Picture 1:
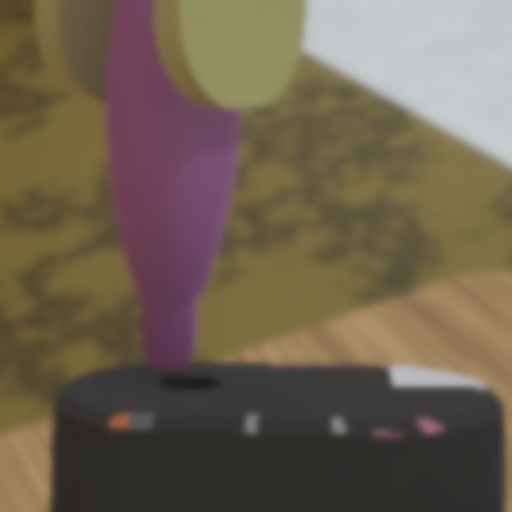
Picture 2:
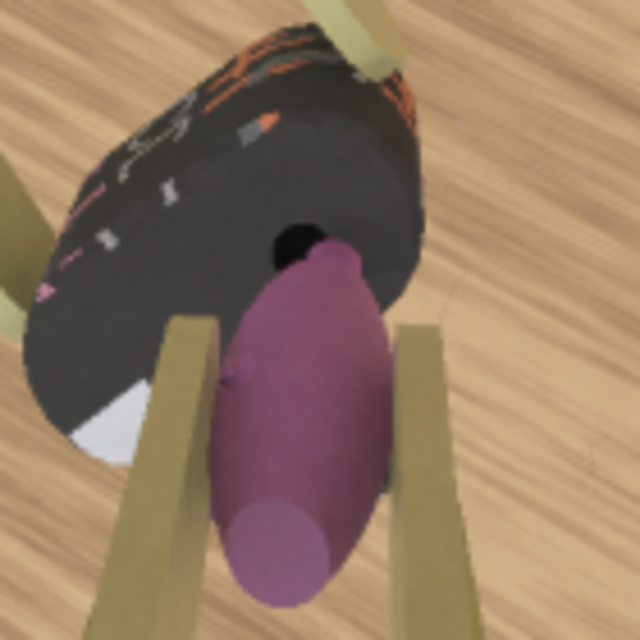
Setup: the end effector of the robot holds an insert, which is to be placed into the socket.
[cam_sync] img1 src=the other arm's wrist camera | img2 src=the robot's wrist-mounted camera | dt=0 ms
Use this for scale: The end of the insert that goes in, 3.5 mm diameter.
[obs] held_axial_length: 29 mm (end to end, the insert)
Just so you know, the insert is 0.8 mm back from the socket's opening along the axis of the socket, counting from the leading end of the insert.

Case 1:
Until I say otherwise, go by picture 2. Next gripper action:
Tilt the insert's back end 4° to the right and 3° further from the camera, pivoting on its leading end. Move the insert 2.0 mm to the left. Then slide it straight in.
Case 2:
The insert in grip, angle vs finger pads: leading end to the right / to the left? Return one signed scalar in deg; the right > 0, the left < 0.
+4
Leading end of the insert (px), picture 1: (167, 364)
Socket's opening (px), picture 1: (189, 382)
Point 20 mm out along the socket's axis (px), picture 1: (194, 55)
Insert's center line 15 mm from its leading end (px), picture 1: (173, 123)
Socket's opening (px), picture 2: (303, 254)
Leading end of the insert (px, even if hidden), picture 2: (334, 261)
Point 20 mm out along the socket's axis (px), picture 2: (285, 452)
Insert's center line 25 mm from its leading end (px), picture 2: (288, 498)
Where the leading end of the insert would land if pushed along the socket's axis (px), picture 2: (335, 255)
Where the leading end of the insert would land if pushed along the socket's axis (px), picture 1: (167, 377)
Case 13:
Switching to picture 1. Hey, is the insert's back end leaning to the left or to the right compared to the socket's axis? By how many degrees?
0°
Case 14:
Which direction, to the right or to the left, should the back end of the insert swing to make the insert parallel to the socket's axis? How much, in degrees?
0°
